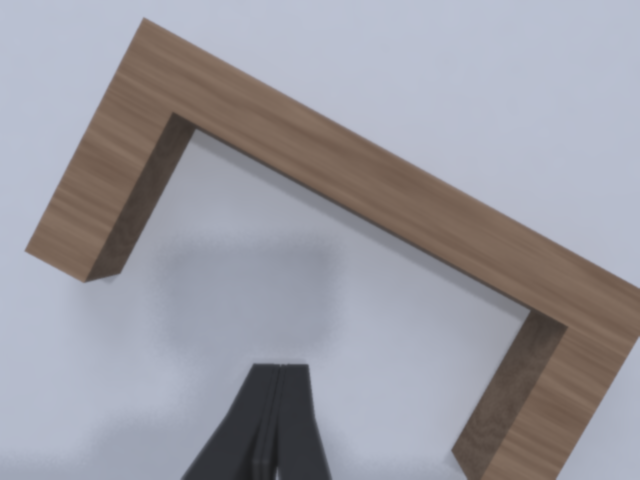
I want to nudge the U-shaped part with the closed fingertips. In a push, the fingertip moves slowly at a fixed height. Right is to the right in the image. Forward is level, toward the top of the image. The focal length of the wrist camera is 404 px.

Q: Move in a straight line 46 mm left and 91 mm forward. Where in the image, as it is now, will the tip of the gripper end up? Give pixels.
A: [94, 26]

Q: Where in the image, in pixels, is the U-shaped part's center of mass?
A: [360, 235]

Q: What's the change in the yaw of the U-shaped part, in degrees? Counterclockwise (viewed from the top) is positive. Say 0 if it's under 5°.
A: -19

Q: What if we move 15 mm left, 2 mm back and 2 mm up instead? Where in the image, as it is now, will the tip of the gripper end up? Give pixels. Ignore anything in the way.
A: [222, 394]

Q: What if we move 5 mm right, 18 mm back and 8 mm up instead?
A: [298, 471]

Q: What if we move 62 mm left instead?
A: [41, 384]
